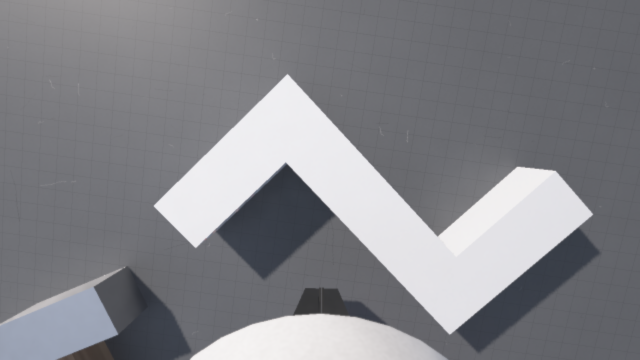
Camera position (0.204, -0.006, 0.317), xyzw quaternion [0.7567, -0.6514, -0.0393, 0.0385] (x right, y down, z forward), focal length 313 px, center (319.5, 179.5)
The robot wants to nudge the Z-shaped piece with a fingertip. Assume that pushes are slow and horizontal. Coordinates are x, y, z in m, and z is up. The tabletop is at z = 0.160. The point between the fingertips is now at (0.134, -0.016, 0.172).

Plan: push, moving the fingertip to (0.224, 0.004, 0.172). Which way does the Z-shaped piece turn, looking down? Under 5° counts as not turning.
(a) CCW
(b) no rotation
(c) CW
c

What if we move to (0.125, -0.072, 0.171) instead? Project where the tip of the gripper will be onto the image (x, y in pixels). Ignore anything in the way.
(431, 325)

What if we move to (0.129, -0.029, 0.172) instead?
(347, 305)

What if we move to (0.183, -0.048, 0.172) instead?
(405, 202)

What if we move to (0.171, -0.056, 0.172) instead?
(418, 229)
